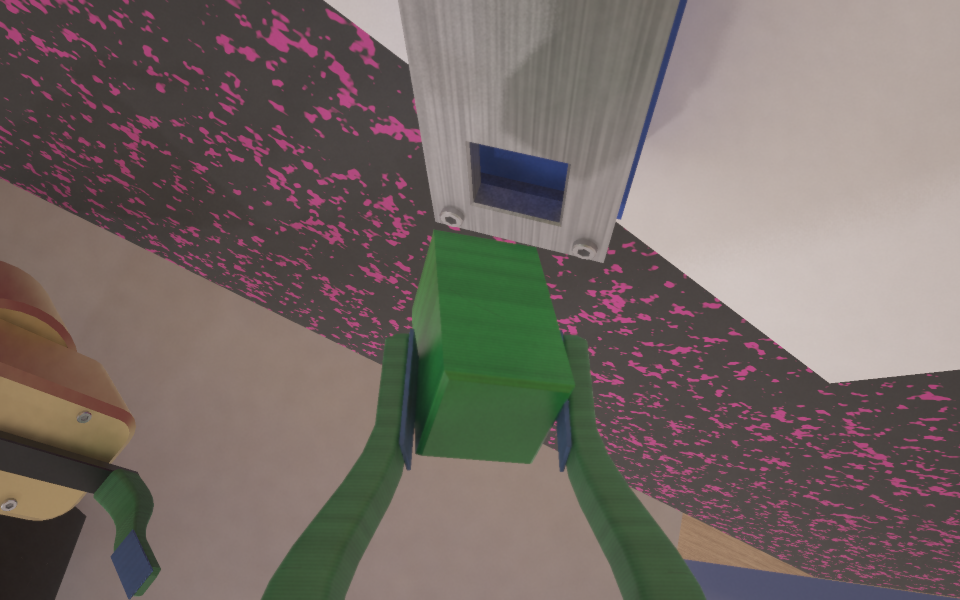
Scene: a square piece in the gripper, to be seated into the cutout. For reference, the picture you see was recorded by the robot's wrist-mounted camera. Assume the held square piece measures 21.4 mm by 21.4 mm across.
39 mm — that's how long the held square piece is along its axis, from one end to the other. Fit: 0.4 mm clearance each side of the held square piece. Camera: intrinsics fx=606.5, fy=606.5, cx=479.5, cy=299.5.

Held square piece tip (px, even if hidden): [471, 276]
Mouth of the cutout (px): [516, 186]
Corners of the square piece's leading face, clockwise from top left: [437, 231], [529, 247], [502, 316], [416, 304]
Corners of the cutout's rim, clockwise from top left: [468, 143], [567, 165], [558, 224], [472, 204]
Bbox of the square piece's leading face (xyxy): [416, 231, 529, 316]
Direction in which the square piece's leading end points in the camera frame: [-0.10, -0.66, 0.75]
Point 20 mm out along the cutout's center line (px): [491, 257]
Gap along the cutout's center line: 26.4 mm
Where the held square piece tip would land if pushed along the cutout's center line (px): [506, 181]
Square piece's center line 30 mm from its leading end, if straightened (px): [423, 407]
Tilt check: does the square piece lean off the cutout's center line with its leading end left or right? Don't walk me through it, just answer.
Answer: Left
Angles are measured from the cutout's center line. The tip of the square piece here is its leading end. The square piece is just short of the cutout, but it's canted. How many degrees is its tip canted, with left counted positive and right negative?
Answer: +17.7°
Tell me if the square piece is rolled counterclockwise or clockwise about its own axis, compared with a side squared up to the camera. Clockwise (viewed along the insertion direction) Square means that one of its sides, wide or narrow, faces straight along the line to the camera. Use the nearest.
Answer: Clockwise
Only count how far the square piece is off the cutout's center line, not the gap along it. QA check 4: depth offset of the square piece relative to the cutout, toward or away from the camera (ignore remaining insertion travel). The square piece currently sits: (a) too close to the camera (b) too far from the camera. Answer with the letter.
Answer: a
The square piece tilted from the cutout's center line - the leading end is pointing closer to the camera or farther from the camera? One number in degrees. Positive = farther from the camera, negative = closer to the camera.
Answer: 26.8
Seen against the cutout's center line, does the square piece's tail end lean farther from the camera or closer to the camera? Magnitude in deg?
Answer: Closer, 26.8 degrees
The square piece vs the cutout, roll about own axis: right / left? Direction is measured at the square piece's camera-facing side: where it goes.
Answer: Right
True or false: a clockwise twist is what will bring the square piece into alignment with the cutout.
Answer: False
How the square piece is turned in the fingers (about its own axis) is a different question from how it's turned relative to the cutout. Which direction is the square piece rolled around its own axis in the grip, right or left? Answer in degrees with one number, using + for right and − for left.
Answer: 15.7
